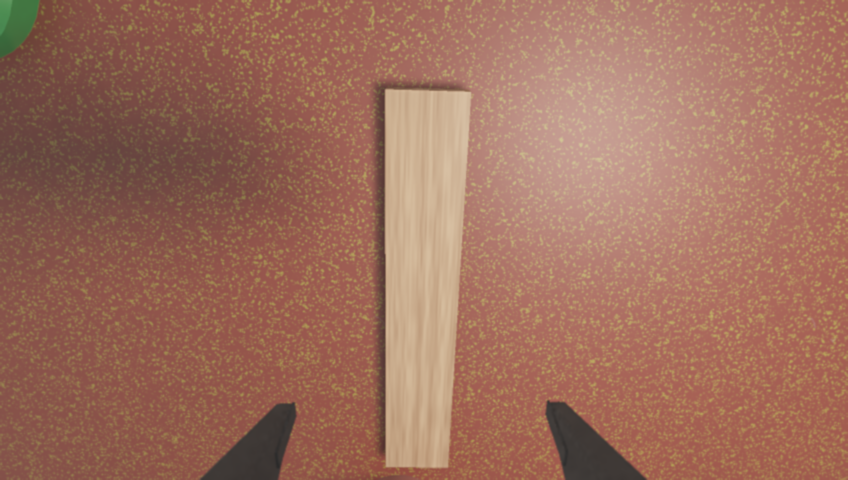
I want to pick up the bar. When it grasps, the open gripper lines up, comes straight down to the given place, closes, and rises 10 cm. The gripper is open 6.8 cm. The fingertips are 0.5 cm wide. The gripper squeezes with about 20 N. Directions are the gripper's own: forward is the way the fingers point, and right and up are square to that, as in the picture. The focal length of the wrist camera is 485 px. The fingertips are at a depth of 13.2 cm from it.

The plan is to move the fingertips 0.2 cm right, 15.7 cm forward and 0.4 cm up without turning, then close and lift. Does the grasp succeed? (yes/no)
yes
